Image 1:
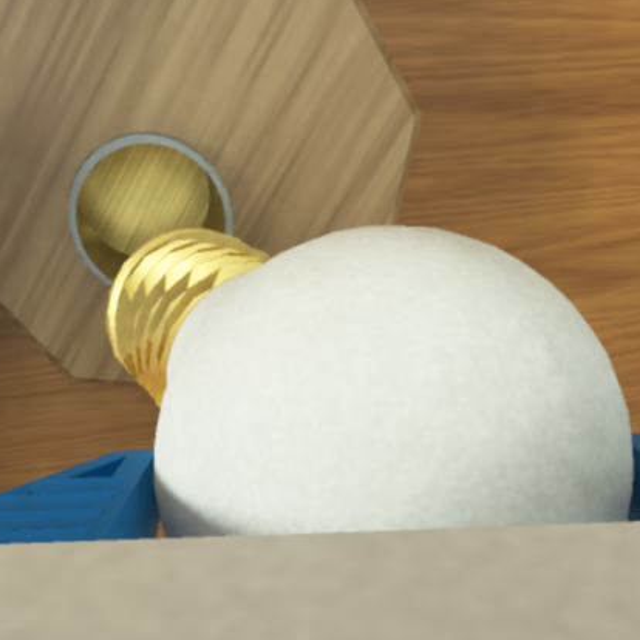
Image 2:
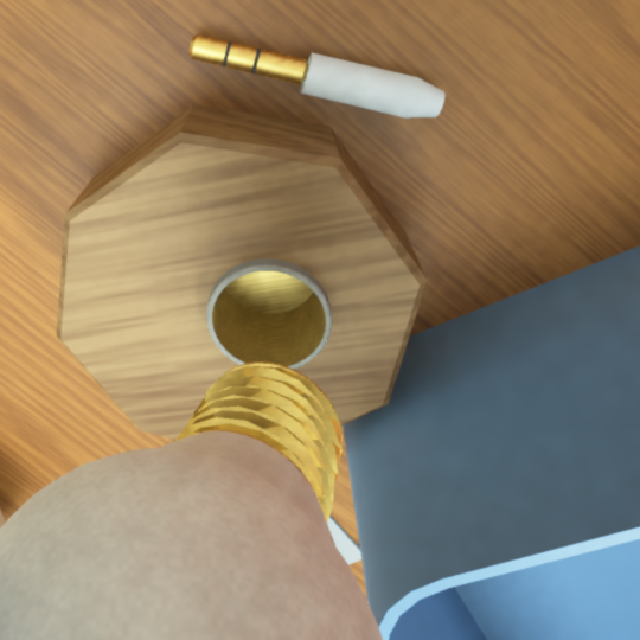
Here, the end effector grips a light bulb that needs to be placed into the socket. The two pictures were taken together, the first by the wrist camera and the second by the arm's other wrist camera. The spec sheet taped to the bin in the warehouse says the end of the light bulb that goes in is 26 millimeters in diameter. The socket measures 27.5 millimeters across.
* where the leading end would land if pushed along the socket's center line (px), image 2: (271, 306)
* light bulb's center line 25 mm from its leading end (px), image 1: (261, 368)
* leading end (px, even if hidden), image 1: (188, 312)
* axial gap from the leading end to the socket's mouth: 41.7 mm
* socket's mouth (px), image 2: (268, 321)
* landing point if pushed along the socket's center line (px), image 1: (167, 241)
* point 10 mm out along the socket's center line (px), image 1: (156, 235)
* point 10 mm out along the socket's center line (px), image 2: (267, 344)
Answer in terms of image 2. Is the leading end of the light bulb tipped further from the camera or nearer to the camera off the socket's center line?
further
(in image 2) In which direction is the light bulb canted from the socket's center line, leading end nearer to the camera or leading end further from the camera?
further
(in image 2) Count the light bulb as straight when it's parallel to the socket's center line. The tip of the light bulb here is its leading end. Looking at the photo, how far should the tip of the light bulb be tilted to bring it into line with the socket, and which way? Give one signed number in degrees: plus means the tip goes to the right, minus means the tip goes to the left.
-12°
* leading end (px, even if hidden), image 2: (271, 425)
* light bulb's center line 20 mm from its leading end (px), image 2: (244, 490)
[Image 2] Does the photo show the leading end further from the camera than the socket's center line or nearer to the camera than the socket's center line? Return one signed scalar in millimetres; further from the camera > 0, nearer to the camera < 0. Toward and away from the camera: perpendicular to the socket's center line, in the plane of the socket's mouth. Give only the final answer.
-4.3
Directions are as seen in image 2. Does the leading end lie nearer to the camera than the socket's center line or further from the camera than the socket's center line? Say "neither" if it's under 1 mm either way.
nearer
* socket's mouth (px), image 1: (152, 222)
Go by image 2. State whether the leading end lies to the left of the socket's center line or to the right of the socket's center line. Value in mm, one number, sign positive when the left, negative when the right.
-0.9
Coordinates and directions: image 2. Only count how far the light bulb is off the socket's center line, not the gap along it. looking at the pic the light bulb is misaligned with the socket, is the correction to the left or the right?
to the left
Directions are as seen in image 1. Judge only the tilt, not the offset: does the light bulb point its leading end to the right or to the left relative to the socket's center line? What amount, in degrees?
16° left
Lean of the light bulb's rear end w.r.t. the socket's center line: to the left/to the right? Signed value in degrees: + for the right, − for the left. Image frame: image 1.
16
